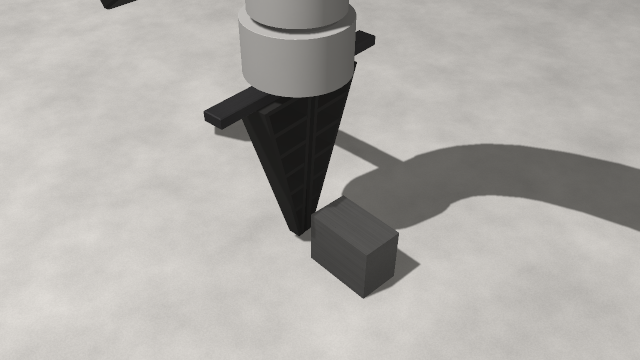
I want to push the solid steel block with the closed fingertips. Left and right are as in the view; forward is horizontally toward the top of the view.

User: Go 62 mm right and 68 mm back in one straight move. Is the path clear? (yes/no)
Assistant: no
